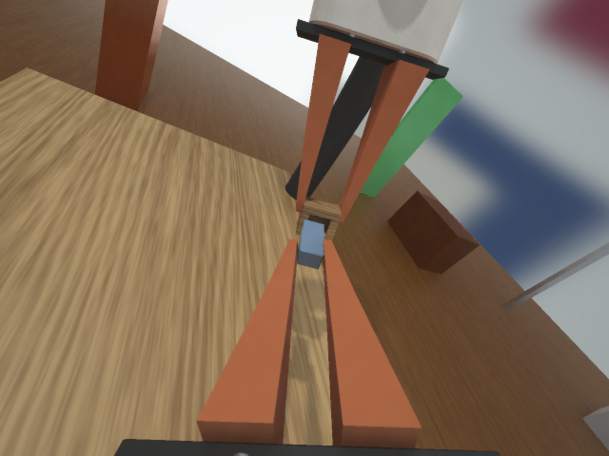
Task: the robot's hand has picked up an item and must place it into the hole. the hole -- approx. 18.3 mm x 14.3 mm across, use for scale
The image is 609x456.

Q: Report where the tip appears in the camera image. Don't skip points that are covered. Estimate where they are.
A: (312, 227)

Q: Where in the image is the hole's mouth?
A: (318, 225)

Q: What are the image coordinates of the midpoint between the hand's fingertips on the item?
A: (310, 246)

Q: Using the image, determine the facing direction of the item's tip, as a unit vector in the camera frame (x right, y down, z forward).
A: [0.07, -0.47, 0.88]

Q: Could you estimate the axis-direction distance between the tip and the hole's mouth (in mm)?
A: 7.5 mm

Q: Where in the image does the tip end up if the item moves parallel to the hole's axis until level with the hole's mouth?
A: (312, 223)

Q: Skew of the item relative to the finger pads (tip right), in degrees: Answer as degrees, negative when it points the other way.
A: 3

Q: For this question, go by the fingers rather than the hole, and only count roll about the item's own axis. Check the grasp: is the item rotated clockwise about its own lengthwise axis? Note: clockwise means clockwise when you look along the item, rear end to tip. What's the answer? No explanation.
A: Yes

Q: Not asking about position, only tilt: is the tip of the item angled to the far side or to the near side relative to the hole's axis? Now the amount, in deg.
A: Near side, 2°
